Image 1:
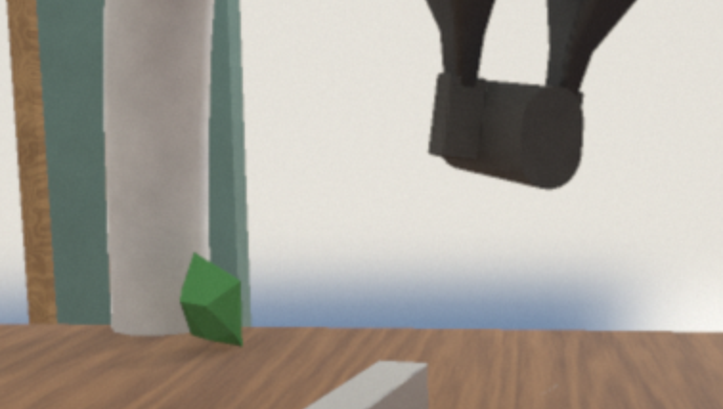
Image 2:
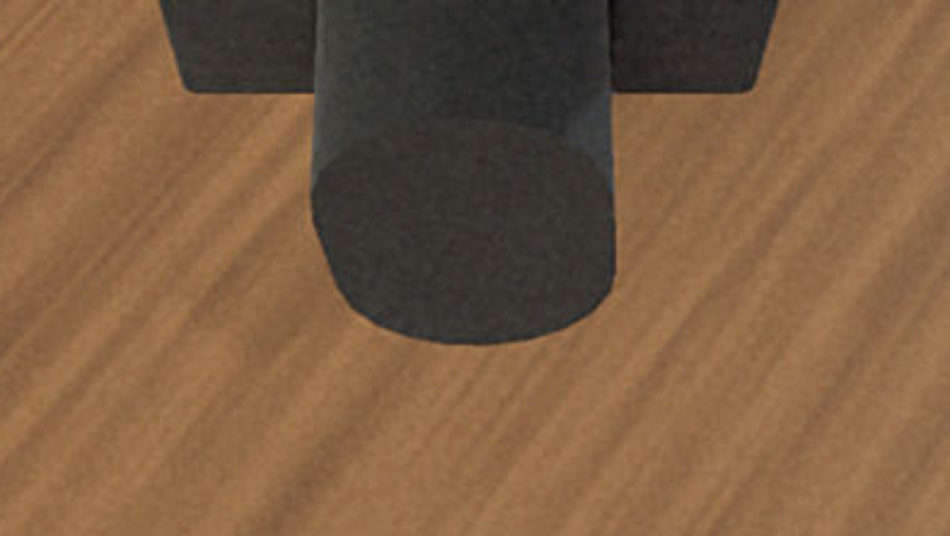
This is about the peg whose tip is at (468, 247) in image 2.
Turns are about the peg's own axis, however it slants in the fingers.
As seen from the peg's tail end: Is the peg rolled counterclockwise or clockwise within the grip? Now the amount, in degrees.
6 degrees clockwise
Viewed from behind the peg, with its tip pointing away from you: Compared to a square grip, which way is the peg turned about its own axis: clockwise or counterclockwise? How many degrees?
6 degrees clockwise
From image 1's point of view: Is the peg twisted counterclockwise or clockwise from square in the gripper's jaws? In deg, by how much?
6 degrees counterclockwise
